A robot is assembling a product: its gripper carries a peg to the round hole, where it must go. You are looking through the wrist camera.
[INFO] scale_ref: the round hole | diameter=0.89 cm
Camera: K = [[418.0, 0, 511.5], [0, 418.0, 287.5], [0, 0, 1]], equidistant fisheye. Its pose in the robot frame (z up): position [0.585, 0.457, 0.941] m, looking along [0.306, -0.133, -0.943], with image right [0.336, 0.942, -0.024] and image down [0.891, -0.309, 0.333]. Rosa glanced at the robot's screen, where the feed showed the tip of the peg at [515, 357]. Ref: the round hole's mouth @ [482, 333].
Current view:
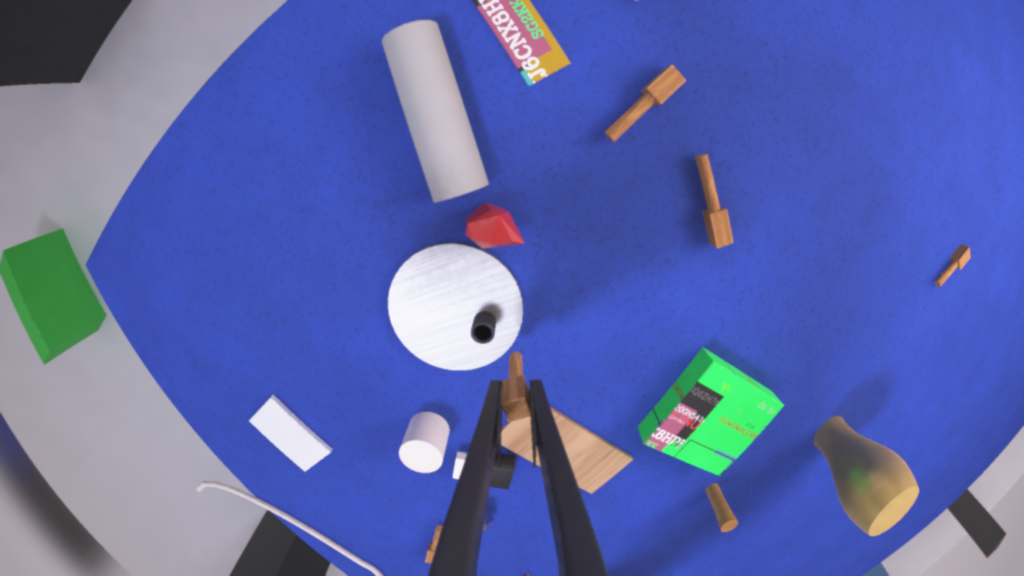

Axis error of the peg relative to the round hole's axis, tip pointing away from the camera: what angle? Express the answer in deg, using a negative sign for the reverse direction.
2
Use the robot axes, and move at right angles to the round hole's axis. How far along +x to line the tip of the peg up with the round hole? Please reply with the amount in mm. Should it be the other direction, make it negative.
-18.3
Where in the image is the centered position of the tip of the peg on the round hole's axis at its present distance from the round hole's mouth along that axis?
[482, 333]
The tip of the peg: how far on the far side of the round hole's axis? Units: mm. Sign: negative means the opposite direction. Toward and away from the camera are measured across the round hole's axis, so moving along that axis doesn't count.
11.4
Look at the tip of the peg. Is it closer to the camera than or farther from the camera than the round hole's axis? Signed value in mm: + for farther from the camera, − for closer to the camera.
11.4
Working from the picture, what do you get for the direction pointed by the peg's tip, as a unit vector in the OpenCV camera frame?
[0.00, -0.30, 0.95]
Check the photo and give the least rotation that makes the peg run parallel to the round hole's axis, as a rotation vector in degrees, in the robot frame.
[2, 2, 0]
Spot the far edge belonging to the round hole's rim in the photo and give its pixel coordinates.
[481, 341]
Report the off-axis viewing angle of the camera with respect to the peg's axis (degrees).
27°
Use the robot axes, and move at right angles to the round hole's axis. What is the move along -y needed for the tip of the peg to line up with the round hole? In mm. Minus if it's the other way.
11.4
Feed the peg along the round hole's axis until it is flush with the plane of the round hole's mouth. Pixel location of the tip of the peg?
[515, 357]
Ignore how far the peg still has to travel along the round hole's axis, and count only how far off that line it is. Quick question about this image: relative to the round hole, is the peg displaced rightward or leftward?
It's displaced rightward.
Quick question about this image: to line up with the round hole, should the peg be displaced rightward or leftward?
It should be displaced leftward.
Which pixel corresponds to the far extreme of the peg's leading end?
[514, 362]
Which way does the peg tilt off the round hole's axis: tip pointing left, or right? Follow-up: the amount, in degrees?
Left, 1°
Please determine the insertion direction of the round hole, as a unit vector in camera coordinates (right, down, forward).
[0.02, -0.33, 0.94]
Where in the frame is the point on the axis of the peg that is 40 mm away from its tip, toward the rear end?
[516, 398]
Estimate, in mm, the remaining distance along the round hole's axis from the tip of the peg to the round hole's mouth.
0.3 mm
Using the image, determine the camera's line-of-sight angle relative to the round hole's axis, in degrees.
26°
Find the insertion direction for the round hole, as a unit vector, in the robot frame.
[0.00, 0.00, -1.00]
